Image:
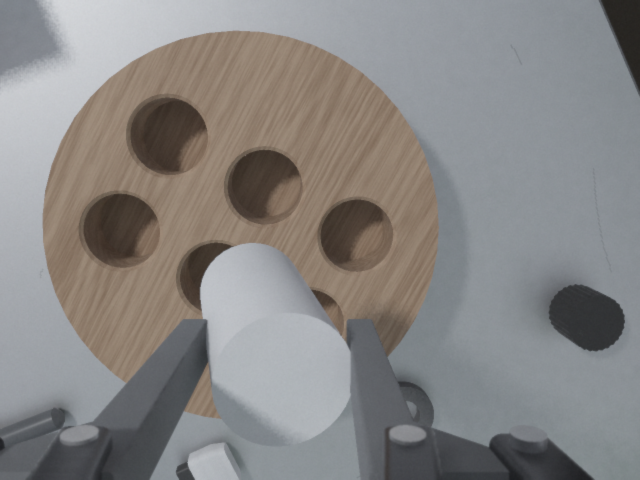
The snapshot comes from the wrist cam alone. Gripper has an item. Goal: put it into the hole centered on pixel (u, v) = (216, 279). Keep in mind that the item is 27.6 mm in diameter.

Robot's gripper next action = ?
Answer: Swing the item's back end 9° left and 4° up in the image, pivoting on its tip. Move the item 15.8 mm left and 12.4 mm down in the image. Then push it straight in.
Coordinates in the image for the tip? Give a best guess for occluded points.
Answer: [251, 291]
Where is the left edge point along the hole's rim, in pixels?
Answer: [179, 280]
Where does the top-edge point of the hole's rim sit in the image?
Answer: [215, 243]
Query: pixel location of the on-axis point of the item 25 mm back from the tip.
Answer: [263, 323]
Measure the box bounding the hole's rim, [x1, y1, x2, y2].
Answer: [179, 243, 253, 315]
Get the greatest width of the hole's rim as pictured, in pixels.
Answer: 74 px
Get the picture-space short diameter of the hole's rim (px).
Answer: 72 px
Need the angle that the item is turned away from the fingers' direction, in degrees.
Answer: 13°
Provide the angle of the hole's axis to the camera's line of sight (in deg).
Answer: 14°
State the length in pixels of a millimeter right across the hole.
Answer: 2.6
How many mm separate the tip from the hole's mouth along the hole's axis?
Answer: Hard to tell when looking along the axis: about 51 to 77 mm. A look from the side would help.
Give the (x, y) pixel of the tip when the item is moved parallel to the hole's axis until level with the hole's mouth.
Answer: [257, 247]
